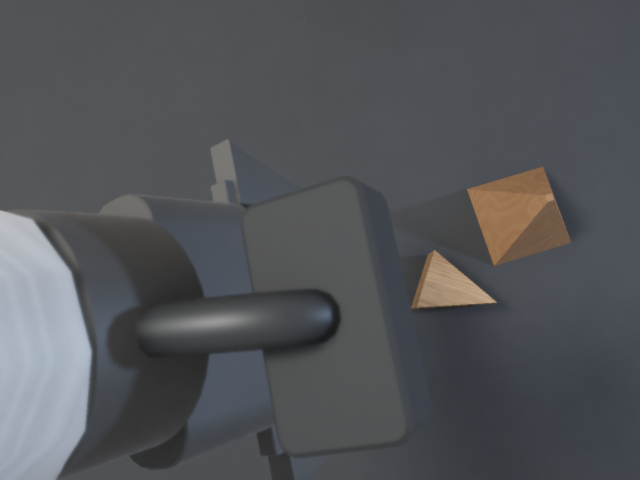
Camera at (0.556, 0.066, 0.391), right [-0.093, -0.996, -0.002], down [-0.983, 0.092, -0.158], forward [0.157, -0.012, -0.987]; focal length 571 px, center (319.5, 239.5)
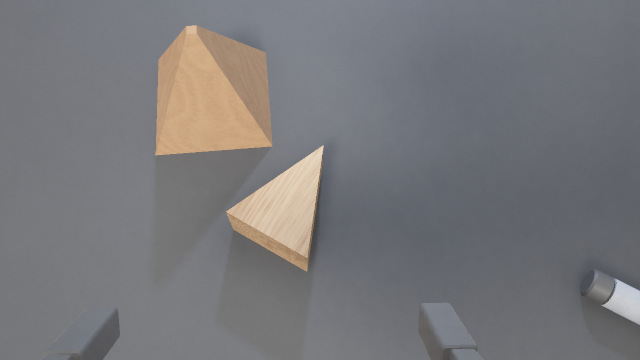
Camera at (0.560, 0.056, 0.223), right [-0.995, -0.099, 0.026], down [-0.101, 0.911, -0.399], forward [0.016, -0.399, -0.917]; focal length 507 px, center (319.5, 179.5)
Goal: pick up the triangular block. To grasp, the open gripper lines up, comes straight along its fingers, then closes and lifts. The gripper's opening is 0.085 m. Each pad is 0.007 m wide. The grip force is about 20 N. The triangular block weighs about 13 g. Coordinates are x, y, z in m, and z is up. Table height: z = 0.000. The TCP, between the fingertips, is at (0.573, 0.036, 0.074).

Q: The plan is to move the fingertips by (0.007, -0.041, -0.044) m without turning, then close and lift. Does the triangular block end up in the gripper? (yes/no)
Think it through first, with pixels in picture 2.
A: Open fingertips: (165, 228) and (379, 227)
Their height above the table: 0.030 m
Way in: clear.
Between the pads: nothing. They close 0.005 m short of it.
Answer: no

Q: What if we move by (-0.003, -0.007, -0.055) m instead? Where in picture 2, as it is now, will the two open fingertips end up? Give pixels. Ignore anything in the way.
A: (179, 324) and (397, 321)

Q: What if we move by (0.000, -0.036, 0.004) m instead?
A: (146, 198) and (423, 196)
